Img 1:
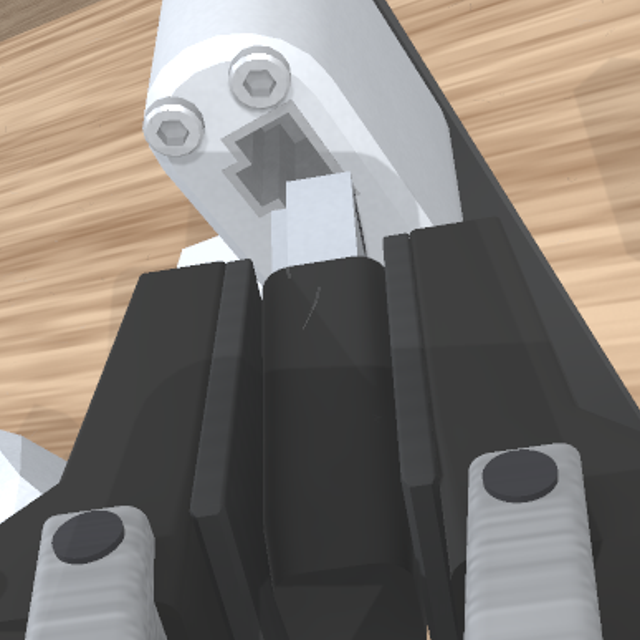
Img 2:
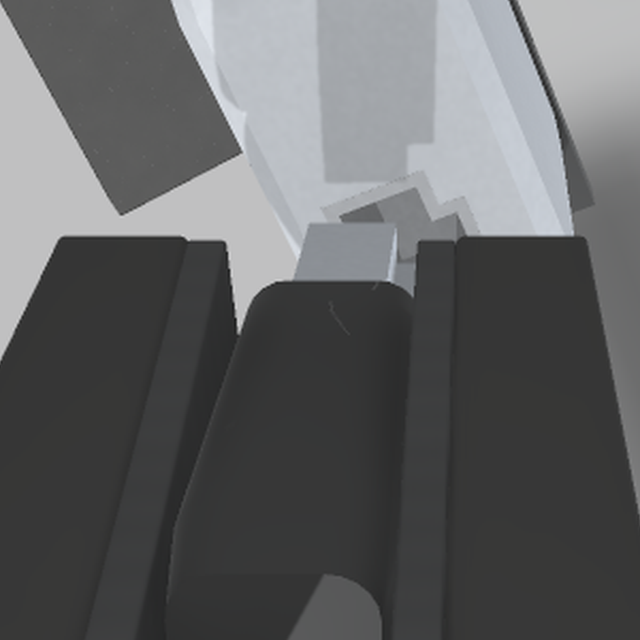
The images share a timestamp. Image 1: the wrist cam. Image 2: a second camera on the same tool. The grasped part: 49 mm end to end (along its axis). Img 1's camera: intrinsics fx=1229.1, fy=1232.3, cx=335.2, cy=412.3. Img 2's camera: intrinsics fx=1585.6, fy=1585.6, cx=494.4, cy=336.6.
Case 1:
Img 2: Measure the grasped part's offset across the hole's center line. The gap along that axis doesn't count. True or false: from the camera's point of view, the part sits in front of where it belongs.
True

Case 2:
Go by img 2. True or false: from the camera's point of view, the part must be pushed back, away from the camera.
True

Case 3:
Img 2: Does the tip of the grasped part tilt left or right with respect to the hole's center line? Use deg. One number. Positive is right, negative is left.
1

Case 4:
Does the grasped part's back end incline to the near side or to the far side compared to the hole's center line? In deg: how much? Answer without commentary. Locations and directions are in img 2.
2 deg to the near side

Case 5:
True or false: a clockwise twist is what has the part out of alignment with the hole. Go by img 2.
True

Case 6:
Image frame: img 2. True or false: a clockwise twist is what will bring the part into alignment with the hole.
False

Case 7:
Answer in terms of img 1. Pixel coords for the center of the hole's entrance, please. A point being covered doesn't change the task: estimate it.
(291, 167)

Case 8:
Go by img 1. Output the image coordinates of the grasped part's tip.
(327, 219)

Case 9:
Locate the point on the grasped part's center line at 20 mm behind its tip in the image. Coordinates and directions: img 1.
(336, 355)

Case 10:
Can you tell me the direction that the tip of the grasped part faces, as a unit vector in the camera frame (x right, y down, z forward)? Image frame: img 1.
[-0.04, -0.74, 0.68]

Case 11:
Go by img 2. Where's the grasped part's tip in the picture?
(355, 291)

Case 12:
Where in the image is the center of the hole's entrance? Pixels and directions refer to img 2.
(405, 262)

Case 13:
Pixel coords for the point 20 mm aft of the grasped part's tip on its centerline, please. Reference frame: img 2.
(331, 414)

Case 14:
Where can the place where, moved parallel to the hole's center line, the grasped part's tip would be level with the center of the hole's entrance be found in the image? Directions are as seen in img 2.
(362, 246)

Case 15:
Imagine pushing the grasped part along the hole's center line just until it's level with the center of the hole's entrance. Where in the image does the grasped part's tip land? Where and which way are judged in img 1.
(326, 173)

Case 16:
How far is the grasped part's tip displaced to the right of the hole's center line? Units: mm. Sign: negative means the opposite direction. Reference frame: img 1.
4

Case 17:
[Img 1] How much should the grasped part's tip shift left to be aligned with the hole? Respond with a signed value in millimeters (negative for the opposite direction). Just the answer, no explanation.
4

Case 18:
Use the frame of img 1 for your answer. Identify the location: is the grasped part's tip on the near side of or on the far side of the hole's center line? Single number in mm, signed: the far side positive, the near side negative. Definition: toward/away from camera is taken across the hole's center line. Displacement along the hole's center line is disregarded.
1
